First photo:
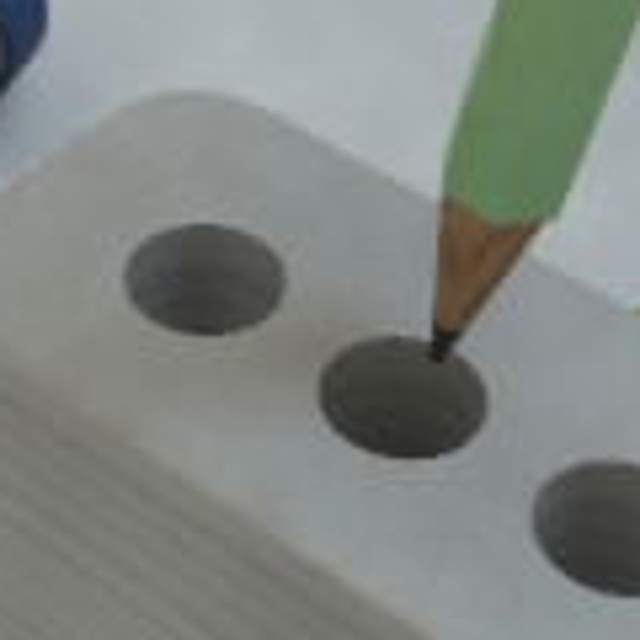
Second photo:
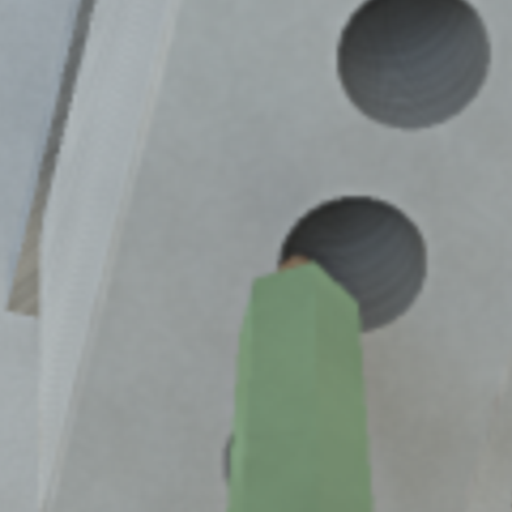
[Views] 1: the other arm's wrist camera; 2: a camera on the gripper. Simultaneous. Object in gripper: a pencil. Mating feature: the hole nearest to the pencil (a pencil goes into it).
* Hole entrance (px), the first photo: (402, 396)
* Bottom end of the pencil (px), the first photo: (436, 358)
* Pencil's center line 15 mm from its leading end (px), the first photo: (499, 189)
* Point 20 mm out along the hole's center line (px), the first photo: (437, 164)
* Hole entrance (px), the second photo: (352, 265)
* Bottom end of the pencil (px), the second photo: (298, 259)
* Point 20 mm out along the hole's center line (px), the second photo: (381, 379)
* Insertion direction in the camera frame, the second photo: [-0.08, -0.40, 0.91]
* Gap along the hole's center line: 0 mm
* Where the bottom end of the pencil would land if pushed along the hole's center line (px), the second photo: (298, 258)
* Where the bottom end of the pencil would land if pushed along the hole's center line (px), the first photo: (435, 361)
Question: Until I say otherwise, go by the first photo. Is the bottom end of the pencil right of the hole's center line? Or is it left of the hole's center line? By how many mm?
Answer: 2 mm right
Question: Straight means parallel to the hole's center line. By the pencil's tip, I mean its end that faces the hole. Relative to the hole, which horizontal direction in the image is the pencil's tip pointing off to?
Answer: Left
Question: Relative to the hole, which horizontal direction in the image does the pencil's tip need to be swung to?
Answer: Right
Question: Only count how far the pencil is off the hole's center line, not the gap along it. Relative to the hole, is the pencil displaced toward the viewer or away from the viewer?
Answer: Away from the viewer
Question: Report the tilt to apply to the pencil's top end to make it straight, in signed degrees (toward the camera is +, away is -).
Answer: +3°
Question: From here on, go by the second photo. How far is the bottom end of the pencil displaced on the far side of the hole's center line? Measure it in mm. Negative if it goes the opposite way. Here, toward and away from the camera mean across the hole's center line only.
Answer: -2
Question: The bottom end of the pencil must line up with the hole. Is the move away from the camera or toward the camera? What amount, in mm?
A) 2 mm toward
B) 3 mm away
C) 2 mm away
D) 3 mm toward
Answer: C
